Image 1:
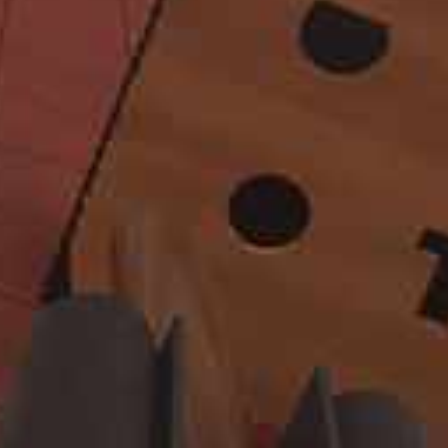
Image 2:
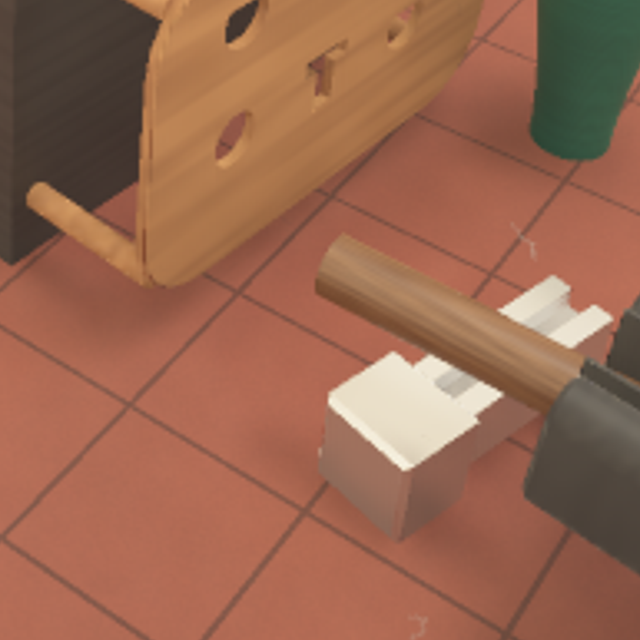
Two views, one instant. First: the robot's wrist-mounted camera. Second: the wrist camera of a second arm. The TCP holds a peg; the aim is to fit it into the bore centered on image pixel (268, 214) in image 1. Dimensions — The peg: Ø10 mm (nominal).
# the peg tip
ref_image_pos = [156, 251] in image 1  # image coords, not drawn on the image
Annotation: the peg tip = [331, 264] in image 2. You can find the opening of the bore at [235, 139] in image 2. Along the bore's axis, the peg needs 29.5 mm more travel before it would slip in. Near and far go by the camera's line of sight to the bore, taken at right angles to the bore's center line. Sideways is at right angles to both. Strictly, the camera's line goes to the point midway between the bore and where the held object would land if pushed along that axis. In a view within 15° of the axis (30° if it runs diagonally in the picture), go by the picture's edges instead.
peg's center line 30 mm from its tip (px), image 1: [177, 397]
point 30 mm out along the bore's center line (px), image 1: [270, 307]
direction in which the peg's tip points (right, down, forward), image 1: [-0.09, -0.30, 0.95]
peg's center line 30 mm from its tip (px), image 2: [518, 361]
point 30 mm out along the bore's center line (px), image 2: [384, 229]
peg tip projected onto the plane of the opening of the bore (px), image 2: [182, 170]
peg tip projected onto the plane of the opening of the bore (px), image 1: [171, 168]

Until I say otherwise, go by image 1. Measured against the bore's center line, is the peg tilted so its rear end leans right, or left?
right

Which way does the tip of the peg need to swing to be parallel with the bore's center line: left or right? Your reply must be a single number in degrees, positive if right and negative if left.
7.3

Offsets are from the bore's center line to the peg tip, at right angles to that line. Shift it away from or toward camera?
Away

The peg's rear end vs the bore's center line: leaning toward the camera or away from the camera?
away

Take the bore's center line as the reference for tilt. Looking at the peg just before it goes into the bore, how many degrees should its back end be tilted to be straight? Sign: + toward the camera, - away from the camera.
+3.9°
